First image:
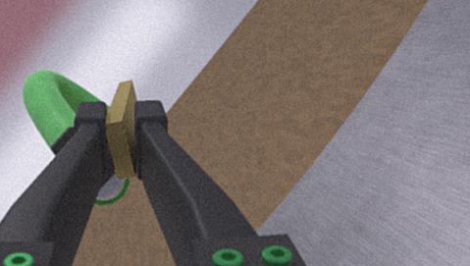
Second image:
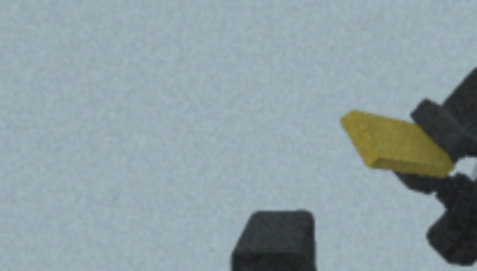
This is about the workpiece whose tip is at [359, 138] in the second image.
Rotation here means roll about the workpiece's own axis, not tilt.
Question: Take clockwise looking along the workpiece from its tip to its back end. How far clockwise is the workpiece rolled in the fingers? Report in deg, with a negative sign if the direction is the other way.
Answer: 13
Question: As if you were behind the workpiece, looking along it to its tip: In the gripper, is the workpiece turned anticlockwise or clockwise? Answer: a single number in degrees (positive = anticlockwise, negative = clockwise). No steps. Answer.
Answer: 13
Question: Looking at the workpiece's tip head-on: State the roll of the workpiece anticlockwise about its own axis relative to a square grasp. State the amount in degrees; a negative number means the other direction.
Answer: -13
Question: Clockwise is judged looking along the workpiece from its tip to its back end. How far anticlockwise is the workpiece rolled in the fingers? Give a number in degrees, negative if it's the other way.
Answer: -13
